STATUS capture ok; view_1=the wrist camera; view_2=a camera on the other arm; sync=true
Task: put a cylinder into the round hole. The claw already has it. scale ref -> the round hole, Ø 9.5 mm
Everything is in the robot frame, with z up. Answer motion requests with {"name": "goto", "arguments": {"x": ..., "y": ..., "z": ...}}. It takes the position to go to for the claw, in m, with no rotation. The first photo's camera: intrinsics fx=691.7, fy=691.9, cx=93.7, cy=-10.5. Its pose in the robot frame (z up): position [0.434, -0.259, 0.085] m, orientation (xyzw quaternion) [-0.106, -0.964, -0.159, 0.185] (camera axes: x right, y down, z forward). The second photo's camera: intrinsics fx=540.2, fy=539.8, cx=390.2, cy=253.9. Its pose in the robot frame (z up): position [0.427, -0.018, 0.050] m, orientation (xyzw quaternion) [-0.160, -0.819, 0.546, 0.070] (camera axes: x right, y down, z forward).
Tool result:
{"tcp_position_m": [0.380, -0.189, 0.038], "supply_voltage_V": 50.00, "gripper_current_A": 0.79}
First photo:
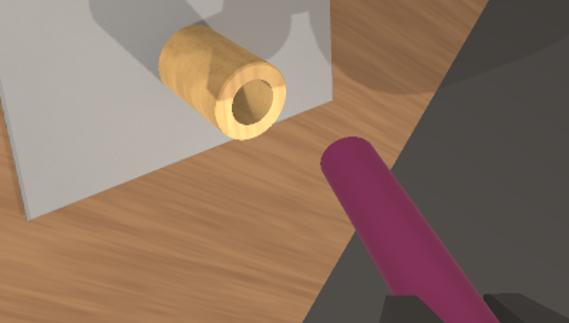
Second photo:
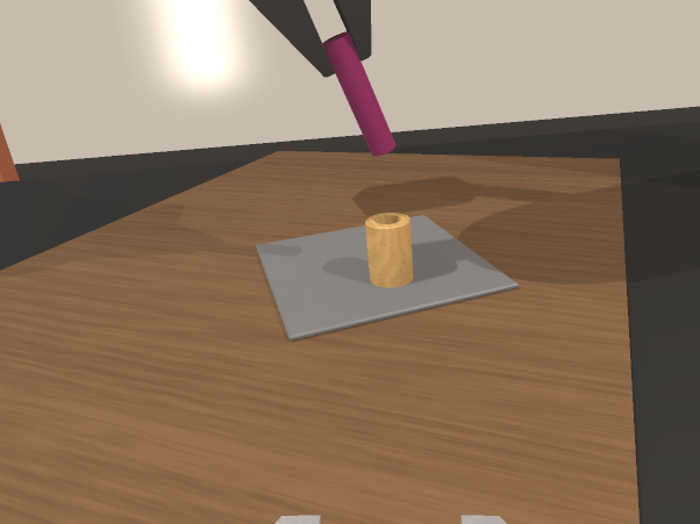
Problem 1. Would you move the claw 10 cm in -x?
{"name": "goto", "arguments": {"x": 0.280, "y": -0.189, "z": 0.038}}

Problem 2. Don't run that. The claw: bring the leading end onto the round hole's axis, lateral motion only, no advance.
{"name": "goto", "arguments": {"x": 0.381, "y": -0.188, "z": 0.038}}
